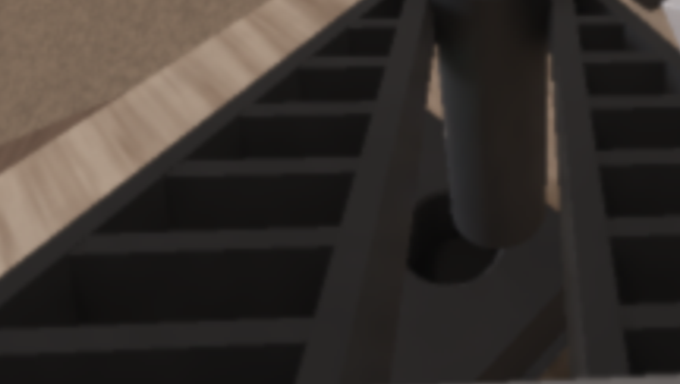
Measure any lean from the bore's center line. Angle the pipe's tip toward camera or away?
away

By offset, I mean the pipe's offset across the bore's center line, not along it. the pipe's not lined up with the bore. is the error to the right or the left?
to the right

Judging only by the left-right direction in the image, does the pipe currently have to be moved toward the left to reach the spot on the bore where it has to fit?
Yes

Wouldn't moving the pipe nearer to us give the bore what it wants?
No
